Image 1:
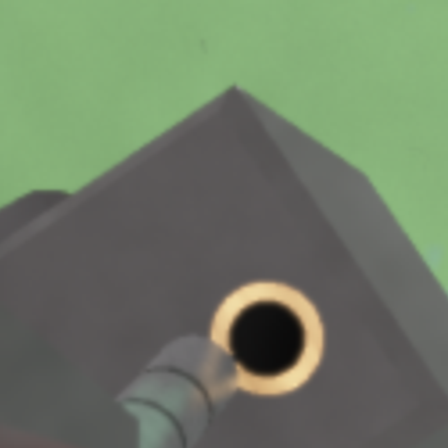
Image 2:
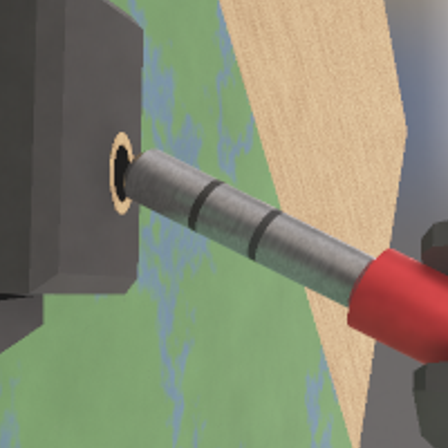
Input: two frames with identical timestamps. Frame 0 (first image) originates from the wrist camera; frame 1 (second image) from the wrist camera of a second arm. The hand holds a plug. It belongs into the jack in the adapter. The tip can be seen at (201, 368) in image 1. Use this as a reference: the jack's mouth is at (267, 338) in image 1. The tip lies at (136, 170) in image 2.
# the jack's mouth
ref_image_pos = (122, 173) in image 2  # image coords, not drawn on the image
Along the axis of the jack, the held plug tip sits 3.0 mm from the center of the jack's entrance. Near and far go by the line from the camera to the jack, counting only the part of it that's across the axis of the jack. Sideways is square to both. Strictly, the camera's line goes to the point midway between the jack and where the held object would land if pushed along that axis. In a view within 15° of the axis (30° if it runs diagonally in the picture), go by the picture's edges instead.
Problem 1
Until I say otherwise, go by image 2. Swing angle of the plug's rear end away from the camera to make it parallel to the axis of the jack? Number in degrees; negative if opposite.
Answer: 13
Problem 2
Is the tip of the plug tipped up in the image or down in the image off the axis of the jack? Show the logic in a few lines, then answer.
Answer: Tip at (136, 170)
30 mm back along its center line: (371, 287)
If it were straight, that would be at (408, 174)
The difference has a component of 111.7 px down in the image
At about 8.82 px/mm, that's 111.7 / 8.82 = 12.7 mm
Its rear end leans asin(12.7 / 30) = 25° that way, so its tip points up in the image
Final answer: up
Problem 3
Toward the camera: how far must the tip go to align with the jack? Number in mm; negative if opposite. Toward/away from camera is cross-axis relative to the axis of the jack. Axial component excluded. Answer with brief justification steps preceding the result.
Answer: Image 2: tip at (136, 170), jack at (122, 173)
Image 1: tip at (201, 368), jack at (267, 338)
Let g be the gap along the axis, d the offset away from image 2's camera, and s the offset downward in image 2
s ≈ -0.4 mm
In image 2 it looks 1.5 mm out along the axis: 0.96 g + 0.27 d = 1.5
In image 1 it looks 4.5 mm across the axis (down is positive): -0.88 d + 0.47 s = 4.5
Solving: g = 3.1 mm, d = -5.3 mm
Final answer: -5.3
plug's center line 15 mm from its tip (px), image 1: (148, 430)
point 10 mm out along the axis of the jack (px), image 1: (216, 317)
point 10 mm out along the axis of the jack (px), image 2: (211, 174)
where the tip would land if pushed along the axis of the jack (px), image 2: (108, 170)
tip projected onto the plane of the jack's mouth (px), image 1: (217, 374)
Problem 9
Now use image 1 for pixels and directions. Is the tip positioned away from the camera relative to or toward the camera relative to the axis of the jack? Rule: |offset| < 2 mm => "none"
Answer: away
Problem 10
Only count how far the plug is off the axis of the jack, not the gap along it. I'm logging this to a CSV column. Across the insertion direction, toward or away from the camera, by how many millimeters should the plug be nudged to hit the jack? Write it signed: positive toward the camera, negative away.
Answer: 2.9
